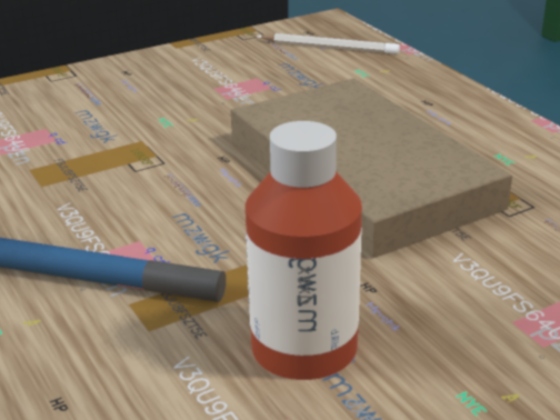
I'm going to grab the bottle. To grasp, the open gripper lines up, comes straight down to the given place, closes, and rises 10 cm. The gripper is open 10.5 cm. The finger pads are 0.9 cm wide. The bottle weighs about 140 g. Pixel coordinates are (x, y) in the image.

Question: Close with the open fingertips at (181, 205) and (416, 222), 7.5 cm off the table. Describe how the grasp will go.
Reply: It's held firmly, and lifts cleanly.
